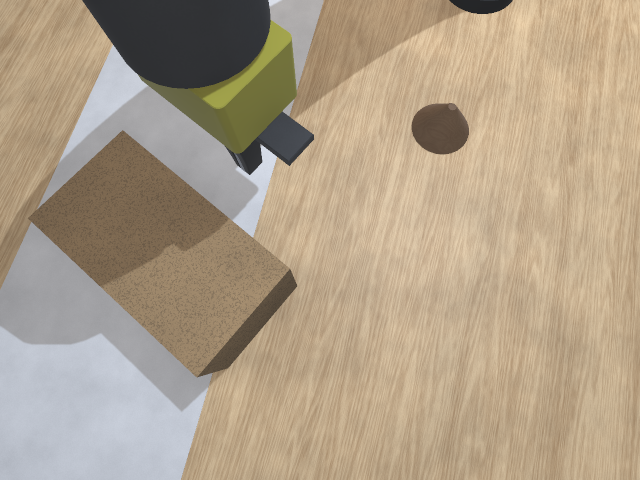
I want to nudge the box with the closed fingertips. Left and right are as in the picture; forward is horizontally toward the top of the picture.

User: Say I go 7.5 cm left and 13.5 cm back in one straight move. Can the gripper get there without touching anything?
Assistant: No.
